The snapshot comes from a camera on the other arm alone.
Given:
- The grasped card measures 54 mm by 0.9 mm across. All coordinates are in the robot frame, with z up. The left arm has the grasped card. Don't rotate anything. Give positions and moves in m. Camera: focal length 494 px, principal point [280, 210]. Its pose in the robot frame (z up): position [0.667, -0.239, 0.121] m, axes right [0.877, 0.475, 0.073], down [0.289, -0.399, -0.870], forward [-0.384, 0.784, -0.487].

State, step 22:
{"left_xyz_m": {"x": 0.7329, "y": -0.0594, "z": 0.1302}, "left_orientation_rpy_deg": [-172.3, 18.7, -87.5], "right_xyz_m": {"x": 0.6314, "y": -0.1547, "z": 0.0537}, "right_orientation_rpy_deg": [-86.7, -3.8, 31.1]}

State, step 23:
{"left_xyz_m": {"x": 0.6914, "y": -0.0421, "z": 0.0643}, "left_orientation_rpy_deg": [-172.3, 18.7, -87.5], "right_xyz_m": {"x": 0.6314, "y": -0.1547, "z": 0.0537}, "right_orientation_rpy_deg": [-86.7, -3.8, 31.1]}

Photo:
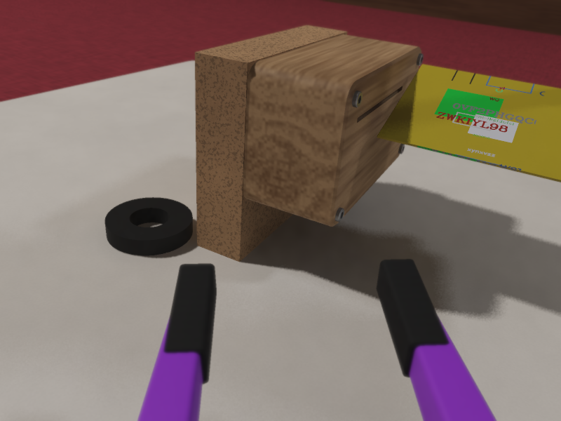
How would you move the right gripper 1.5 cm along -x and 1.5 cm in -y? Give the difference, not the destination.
{"x": -0.0150, "y": -0.0150, "z": 0.0000}
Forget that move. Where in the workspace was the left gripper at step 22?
{"x": 0.7329, "y": -0.0594, "z": 0.1302}
